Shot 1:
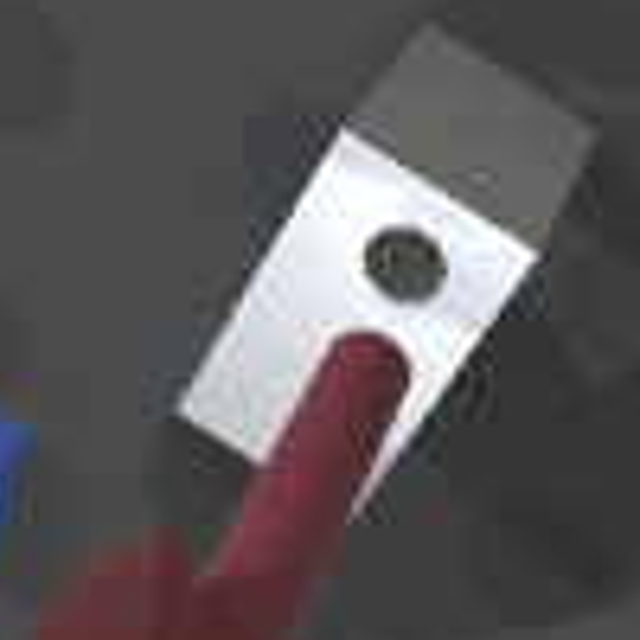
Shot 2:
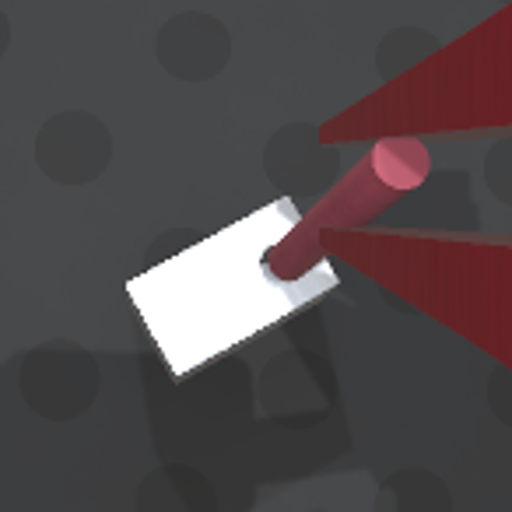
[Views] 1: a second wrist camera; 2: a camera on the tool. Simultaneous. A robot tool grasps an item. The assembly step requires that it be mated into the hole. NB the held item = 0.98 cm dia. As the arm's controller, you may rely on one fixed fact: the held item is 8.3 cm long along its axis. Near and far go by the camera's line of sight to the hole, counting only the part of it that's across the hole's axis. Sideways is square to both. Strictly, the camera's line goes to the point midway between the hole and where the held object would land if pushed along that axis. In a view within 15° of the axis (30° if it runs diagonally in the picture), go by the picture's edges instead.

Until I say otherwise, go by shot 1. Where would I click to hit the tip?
(367, 370)

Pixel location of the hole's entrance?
(404, 265)

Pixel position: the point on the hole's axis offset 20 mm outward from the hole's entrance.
(352, 348)

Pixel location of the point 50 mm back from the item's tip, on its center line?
(241, 621)

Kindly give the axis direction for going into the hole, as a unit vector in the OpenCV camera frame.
[0.36, -0.57, 0.73]

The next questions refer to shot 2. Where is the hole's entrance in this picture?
(279, 262)

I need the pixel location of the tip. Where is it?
(288, 261)

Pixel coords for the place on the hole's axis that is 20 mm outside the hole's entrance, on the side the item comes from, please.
(288, 247)

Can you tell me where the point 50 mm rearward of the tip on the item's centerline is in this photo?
(345, 209)

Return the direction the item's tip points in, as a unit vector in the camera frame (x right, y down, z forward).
[-0.27, 0.26, 0.93]

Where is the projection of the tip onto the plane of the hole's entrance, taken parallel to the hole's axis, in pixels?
(279, 274)

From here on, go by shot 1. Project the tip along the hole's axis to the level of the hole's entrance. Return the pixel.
(417, 287)

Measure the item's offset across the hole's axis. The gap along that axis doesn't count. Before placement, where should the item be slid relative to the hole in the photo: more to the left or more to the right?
It should be slid more to the left.

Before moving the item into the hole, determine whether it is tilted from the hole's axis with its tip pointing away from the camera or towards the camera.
Away

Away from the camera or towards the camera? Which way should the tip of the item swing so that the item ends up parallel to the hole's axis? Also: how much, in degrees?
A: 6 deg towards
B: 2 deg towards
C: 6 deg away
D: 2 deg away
A

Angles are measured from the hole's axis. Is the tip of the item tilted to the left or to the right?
The tip is tilted to the left.

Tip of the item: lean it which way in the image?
Right

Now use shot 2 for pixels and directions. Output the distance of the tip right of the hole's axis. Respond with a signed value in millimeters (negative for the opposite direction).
0.0
